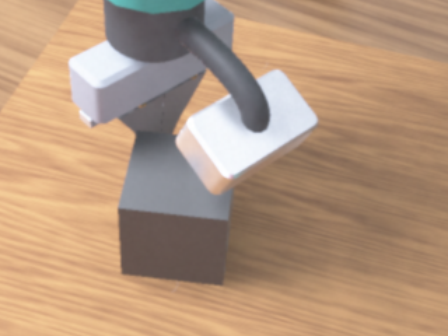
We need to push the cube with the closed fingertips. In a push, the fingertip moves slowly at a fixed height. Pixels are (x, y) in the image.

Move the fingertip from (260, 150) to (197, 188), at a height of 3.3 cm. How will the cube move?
It slides along with almost no turn.

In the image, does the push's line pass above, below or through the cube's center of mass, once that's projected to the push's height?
Through it
